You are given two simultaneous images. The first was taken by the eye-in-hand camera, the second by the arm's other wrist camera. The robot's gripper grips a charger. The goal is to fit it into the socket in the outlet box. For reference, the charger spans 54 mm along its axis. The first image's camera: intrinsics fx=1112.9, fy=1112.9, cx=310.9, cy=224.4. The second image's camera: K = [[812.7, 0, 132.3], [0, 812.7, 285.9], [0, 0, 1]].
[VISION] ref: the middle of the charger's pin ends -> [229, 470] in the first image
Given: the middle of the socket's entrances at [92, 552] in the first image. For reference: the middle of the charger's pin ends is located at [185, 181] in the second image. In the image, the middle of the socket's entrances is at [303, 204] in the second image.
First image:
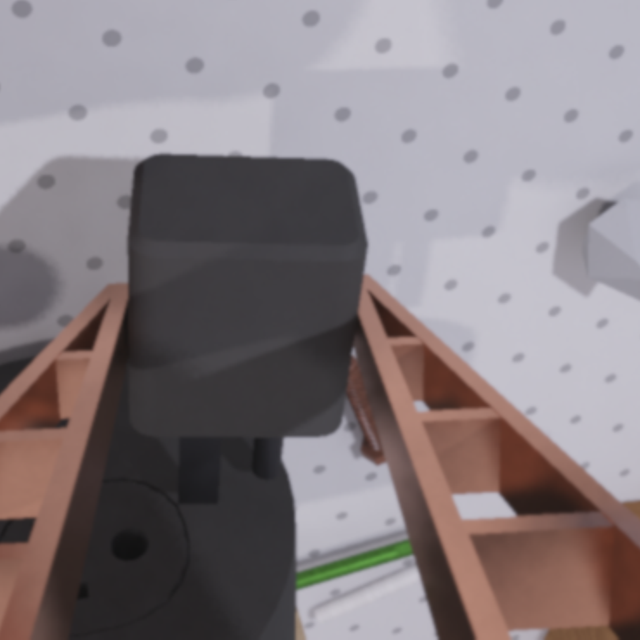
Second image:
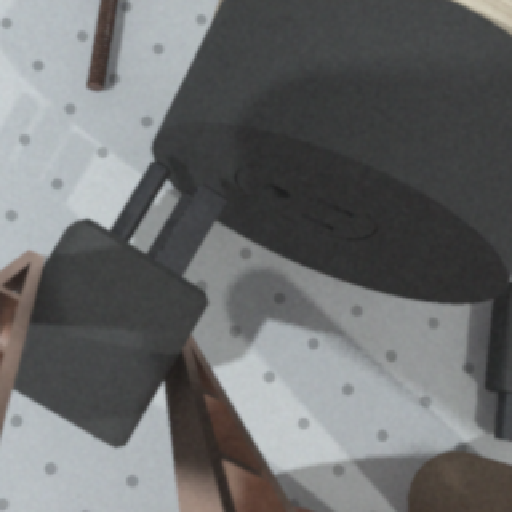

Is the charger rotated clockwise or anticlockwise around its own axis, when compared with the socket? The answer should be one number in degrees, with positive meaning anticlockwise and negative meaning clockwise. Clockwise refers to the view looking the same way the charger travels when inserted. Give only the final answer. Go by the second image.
-11

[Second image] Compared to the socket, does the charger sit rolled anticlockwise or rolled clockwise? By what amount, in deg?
clockwise, 11°

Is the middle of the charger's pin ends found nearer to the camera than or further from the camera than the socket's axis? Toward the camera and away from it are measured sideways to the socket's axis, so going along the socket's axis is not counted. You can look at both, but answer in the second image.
further

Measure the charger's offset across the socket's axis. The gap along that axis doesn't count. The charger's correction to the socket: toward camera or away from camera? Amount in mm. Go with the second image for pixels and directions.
Toward camera, 5 mm.

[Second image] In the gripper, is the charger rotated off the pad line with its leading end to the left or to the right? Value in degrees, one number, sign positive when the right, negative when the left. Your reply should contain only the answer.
+4

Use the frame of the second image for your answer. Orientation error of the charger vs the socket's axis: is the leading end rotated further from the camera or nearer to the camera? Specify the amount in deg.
nearer, 1°

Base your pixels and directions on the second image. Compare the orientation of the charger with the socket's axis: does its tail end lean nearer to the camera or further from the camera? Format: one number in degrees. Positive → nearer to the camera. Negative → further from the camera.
-1
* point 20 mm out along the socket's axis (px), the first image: [76, 471]
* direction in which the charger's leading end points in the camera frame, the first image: [-0.09, 0.80, 0.59]
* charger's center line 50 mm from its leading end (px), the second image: [60, 389]
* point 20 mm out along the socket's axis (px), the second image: [263, 292]
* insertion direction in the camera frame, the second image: [0.43, -0.89, 0.14]
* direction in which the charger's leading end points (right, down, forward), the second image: [0.51, -0.85, 0.11]
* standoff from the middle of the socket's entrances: 4 mm
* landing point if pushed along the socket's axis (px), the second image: [194, 163]
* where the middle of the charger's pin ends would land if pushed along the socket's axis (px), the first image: [230, 487]
